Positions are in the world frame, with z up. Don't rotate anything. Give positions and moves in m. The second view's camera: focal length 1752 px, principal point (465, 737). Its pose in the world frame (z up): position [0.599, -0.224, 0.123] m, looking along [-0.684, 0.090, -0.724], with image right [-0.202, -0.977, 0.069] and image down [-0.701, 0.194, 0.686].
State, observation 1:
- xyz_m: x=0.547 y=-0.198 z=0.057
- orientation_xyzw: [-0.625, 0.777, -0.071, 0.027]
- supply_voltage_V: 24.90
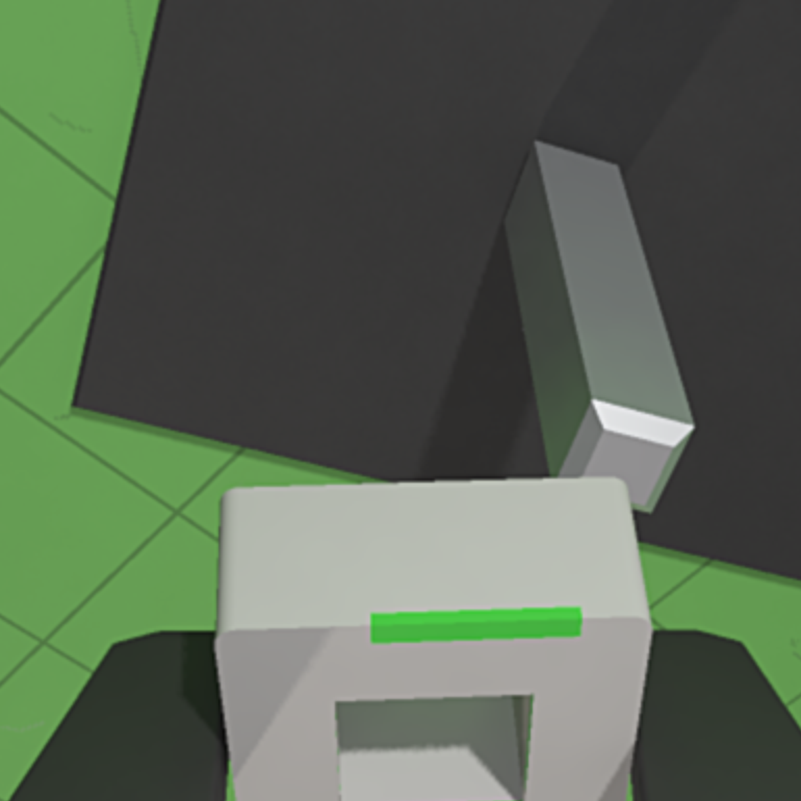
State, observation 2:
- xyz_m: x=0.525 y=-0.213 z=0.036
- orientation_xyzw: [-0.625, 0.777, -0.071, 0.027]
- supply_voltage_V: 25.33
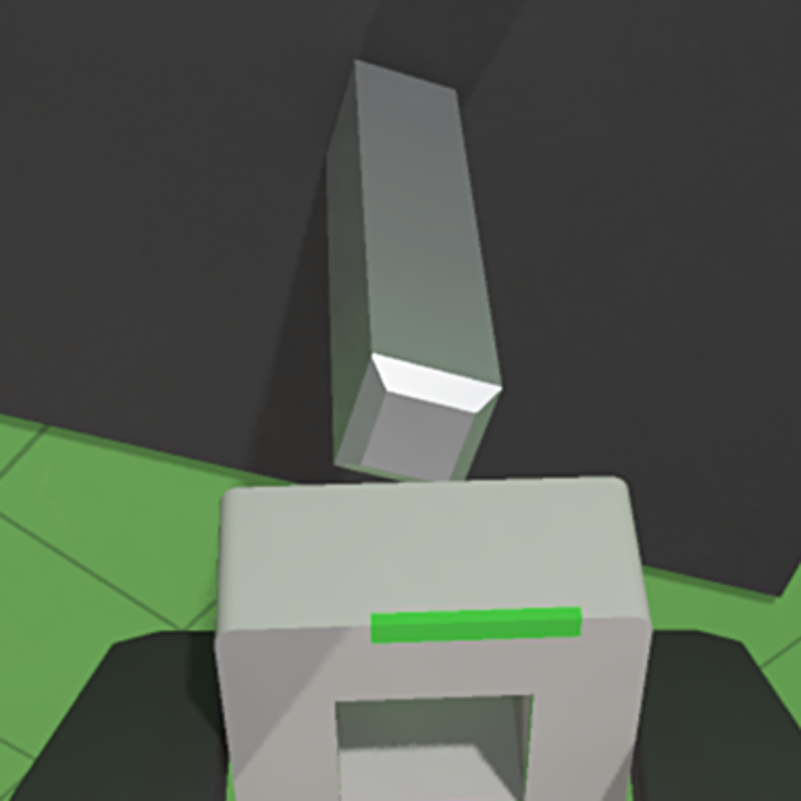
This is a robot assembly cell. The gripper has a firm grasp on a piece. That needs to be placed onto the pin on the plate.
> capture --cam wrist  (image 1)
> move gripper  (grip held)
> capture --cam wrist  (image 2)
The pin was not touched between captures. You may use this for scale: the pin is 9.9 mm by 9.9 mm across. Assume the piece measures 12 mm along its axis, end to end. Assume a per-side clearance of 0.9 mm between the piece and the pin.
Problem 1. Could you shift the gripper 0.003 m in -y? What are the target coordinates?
x=0.525 y=-0.216 z=0.036
